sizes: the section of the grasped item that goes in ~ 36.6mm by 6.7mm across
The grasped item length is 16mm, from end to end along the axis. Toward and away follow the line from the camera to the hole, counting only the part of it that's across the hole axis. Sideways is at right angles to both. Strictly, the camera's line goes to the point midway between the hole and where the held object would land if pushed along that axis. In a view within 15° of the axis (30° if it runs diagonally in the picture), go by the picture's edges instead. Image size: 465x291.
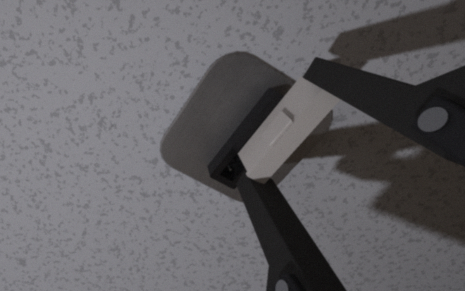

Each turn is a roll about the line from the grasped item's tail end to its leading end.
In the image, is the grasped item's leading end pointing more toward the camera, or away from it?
Away
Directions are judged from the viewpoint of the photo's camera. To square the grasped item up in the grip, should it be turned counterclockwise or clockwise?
Counterclockwise
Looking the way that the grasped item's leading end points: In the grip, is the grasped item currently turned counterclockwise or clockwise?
Clockwise
